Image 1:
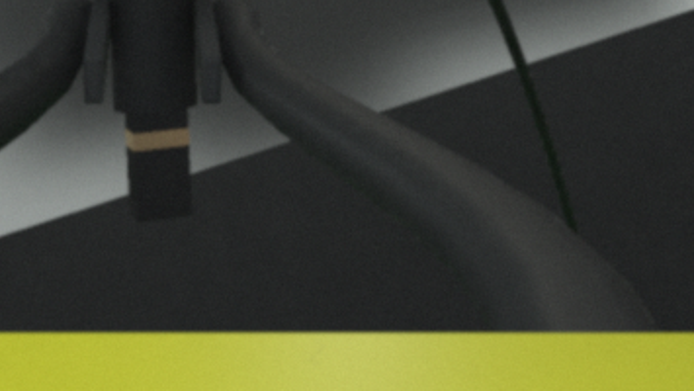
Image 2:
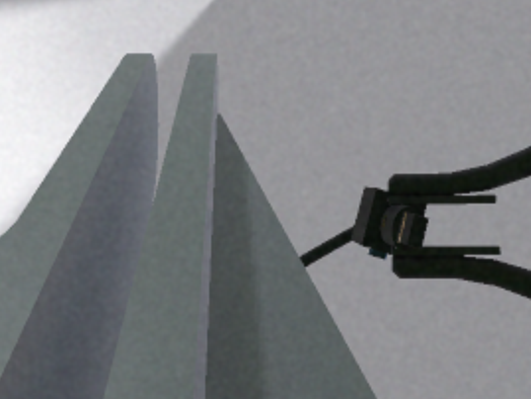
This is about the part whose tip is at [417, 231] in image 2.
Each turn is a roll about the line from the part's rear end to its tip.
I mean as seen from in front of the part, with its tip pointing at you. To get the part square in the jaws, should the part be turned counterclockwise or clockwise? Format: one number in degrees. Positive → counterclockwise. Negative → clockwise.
17

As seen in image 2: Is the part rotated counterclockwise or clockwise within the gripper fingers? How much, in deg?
clockwise, 17°

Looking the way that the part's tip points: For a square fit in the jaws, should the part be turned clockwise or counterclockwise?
clockwise

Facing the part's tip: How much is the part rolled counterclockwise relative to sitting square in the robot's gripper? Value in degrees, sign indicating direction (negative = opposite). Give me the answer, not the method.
-17
